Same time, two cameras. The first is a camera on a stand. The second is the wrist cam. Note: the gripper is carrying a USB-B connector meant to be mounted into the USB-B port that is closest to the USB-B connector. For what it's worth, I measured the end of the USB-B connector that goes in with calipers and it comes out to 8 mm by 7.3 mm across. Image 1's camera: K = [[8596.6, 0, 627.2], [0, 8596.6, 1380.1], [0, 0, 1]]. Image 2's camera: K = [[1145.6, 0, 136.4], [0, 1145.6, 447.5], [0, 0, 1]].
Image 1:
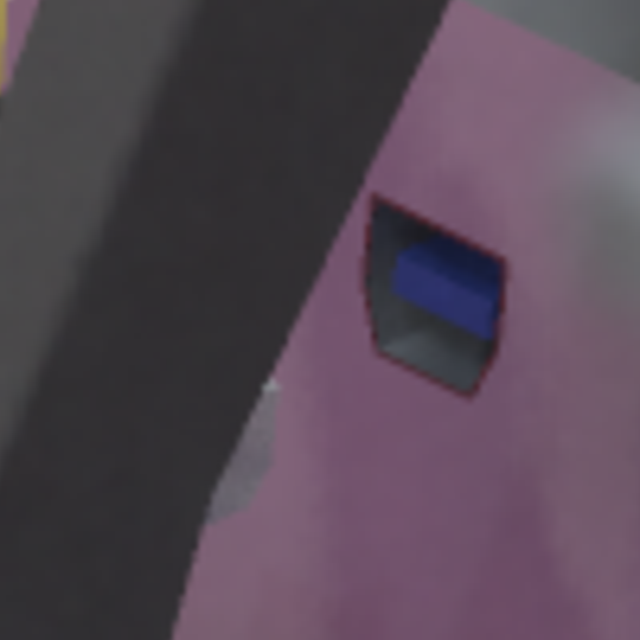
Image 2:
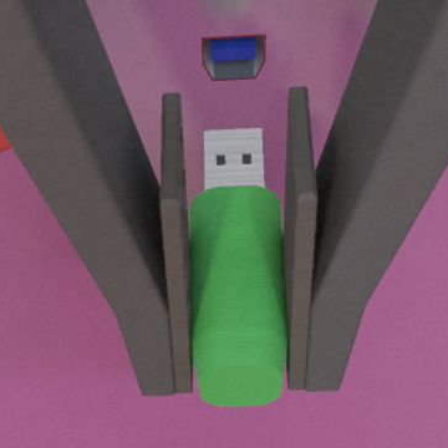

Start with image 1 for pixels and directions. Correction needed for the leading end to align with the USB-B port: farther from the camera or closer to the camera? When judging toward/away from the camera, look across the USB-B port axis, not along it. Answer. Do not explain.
closer
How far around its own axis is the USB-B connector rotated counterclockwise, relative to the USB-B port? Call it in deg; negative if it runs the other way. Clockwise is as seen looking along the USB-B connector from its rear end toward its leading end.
0
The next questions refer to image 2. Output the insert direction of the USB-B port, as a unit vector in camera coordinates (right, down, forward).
[0.01, -0.89, 0.46]
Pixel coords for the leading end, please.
x=232, y=146
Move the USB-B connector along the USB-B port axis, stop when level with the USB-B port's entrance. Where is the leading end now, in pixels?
x=230, y=67
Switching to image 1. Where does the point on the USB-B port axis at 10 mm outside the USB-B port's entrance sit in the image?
x=297, y=360
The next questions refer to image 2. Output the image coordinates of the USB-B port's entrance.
x=233, y=58
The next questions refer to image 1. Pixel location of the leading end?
x=215, y=418
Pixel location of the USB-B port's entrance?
x=431, y=301
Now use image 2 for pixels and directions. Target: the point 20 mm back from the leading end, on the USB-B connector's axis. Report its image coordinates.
x=236, y=260
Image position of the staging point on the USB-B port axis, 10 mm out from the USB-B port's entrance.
x=235, y=109
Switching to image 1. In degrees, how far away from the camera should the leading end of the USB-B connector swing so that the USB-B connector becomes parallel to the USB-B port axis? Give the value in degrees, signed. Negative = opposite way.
0
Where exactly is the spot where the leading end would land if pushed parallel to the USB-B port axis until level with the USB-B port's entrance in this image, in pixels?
x=420, y=327
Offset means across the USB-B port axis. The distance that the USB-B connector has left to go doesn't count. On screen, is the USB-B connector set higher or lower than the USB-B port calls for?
lower
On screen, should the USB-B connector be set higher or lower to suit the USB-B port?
higher
